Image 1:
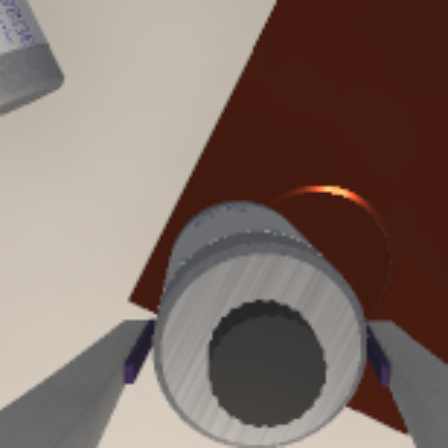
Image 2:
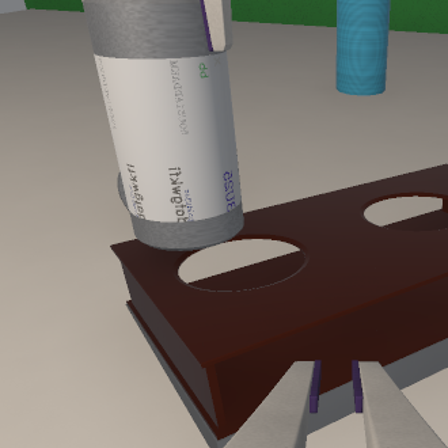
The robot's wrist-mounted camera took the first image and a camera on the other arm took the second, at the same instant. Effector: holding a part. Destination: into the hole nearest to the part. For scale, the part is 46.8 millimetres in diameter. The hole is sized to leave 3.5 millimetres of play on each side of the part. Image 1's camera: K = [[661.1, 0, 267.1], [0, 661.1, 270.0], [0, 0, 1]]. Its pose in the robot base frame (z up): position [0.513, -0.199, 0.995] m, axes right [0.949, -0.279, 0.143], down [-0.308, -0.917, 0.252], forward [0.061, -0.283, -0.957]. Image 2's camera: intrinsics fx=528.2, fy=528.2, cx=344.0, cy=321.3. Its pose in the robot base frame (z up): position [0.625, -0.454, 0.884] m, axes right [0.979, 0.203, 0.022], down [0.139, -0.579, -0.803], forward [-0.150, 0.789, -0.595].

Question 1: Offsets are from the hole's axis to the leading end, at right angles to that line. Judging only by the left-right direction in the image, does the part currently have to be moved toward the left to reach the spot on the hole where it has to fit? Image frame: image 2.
No
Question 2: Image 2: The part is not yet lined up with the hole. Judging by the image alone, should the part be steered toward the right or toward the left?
Toward the right
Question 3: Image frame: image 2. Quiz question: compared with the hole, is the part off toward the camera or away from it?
Away from it
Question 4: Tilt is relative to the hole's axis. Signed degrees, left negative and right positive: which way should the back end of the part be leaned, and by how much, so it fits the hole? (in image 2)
-2°
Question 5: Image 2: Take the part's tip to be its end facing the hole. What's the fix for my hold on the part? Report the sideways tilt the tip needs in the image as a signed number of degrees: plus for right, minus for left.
2°
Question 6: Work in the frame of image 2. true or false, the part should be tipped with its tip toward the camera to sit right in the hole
true
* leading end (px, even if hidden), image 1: [238, 268]
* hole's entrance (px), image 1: [316, 266]
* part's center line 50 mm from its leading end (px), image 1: [249, 305]
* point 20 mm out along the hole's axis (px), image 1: [324, 278]
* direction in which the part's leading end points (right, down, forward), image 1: [-0.10, -0.21, 0.97]
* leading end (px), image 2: [190, 230]
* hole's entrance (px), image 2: [242, 259]
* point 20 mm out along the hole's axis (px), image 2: [235, 214]
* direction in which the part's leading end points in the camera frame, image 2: [-0.01, 0.84, 0.54]
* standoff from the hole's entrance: 9 mm
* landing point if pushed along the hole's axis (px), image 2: [194, 248]
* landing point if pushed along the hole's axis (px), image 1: [238, 263]
